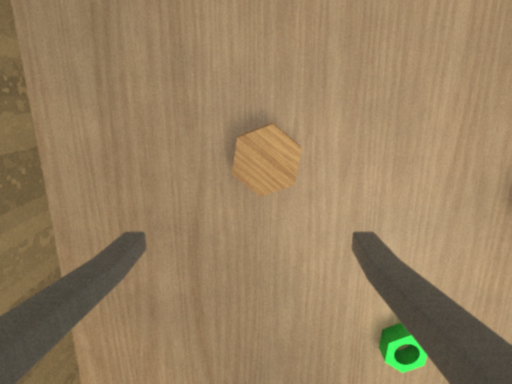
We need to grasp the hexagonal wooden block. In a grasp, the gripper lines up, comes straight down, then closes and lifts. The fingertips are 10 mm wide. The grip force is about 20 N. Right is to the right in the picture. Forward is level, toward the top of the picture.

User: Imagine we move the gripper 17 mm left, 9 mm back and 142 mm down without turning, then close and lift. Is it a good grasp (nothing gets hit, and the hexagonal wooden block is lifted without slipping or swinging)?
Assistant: No.
